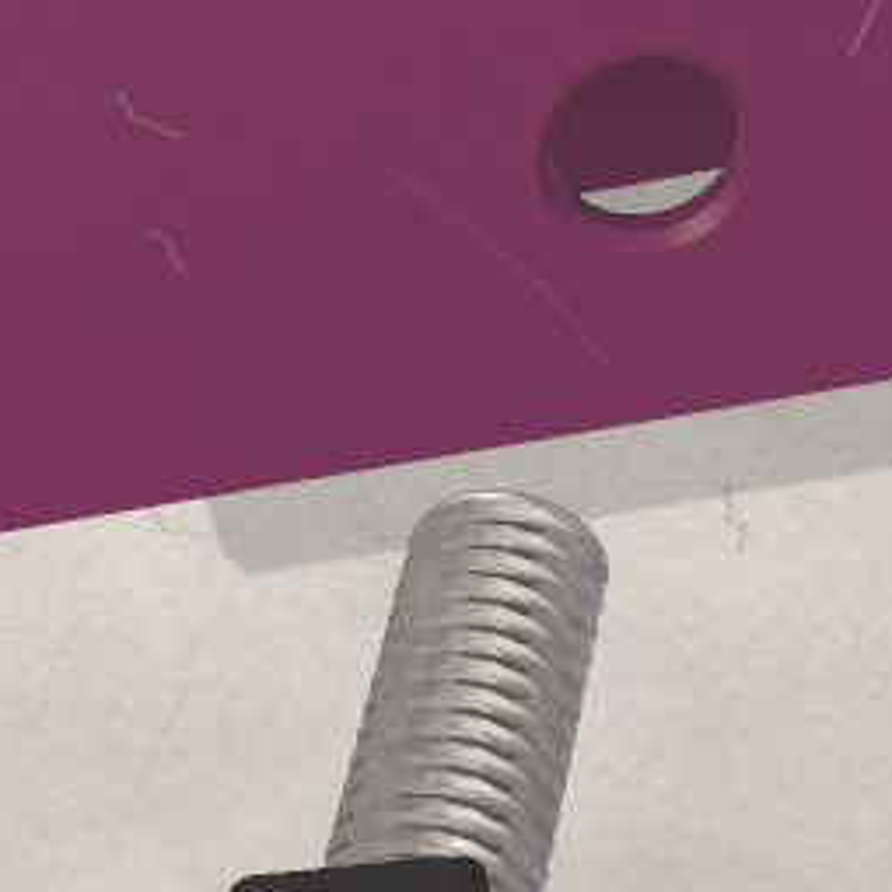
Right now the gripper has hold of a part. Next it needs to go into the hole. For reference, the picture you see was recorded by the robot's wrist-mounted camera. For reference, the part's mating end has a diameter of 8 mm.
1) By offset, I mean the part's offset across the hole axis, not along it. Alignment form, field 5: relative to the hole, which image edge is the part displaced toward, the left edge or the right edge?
Left edge
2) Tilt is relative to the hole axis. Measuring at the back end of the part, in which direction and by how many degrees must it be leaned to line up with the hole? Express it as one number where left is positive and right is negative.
-13°
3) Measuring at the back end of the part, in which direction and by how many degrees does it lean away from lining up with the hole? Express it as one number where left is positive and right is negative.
+13°
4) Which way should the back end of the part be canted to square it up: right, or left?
It should be canted right.
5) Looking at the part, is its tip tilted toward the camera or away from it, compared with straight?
toward
